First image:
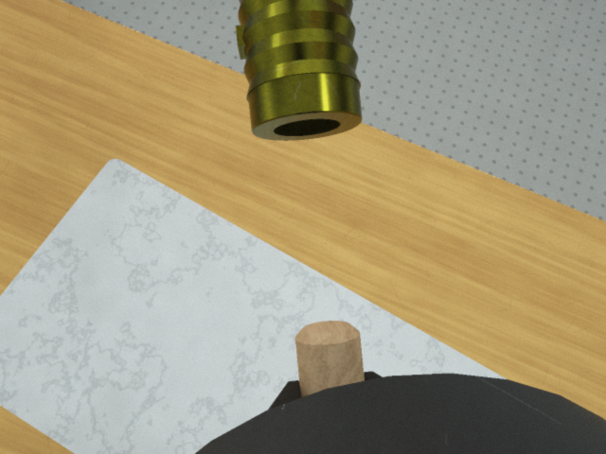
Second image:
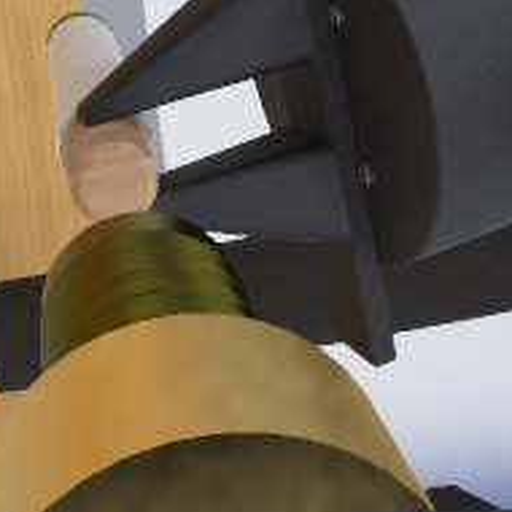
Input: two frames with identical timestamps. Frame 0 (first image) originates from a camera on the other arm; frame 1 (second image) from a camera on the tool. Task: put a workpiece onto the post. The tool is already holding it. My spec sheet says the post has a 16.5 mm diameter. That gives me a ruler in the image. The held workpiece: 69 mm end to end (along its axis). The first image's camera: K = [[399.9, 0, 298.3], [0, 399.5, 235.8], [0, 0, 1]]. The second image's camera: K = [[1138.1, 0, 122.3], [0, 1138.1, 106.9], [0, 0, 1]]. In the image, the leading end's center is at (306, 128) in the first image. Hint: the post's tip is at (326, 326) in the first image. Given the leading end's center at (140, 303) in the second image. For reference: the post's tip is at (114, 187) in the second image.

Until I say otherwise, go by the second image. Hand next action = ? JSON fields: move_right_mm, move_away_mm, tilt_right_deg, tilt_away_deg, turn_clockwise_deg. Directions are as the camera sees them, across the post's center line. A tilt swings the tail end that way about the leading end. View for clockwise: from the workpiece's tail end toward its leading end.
{"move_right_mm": 0.2, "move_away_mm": 0.0, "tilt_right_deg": 0, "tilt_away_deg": 0, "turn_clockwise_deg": 0}
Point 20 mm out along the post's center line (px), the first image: (318, 248)
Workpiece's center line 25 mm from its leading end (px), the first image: (296, 27)
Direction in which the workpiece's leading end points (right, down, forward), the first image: [0.10, 0.99, 0.03]
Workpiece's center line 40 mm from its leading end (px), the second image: (178, 461)
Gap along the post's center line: 50.5 mm
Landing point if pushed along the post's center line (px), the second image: (113, 187)
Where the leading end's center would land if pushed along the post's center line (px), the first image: (326, 326)
